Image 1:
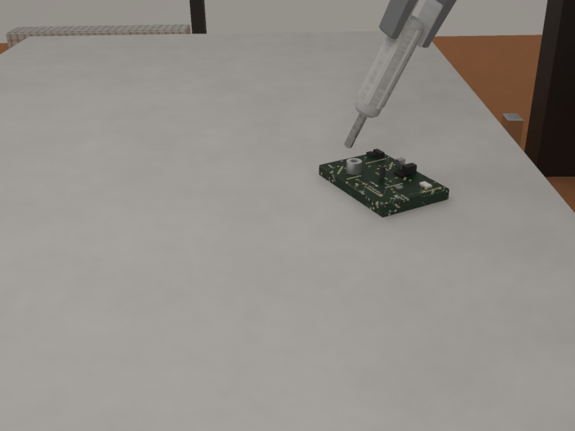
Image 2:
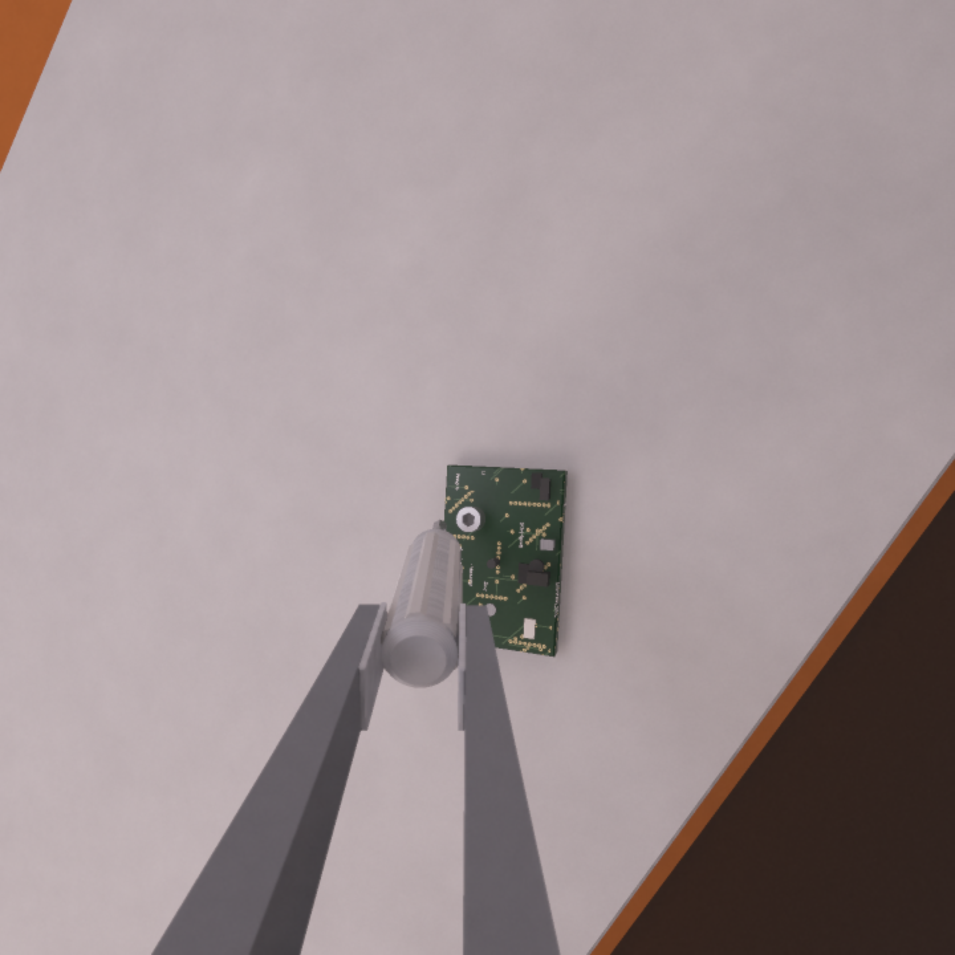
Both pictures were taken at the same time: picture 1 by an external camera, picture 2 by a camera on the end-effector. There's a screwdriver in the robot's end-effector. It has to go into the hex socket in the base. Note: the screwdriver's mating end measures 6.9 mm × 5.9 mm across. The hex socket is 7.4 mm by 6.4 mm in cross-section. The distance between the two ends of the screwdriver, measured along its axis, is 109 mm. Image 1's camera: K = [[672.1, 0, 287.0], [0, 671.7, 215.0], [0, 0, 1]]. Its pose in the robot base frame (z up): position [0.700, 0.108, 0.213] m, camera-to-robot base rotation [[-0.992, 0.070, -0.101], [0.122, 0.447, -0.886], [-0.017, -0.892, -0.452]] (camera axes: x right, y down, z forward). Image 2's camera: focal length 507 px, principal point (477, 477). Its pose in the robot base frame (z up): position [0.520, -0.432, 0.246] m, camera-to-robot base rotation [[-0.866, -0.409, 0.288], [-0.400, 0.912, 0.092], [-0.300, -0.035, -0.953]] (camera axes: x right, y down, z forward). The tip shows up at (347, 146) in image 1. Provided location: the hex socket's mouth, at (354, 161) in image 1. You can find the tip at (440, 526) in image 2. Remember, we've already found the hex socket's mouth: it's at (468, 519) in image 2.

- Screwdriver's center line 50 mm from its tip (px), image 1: (376, 90)
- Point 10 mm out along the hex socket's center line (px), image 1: (354, 149)
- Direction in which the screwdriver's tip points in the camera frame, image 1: [-0.39, 0.79, 0.48]
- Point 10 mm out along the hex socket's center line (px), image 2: (461, 520)
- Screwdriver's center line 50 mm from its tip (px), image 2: (433, 569)
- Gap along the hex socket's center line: 15.4 mm
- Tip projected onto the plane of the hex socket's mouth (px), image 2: (451, 524)
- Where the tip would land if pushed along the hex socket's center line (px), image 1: (347, 164)

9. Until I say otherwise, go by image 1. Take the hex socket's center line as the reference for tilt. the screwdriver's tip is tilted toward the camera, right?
no

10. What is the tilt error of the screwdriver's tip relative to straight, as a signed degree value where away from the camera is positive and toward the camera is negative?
+2°

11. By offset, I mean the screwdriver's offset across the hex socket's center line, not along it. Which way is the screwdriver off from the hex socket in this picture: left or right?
left

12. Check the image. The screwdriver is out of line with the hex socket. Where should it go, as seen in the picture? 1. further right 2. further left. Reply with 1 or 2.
1

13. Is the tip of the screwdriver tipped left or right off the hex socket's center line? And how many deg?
Left, 24 deg

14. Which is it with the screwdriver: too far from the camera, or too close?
Too close to the camera, 7.4 mm.

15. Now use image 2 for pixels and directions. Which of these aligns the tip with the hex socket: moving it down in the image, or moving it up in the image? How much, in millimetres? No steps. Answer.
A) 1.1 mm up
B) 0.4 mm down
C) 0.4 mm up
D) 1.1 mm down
A

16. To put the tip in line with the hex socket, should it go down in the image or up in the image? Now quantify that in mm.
Up, 1.1 mm
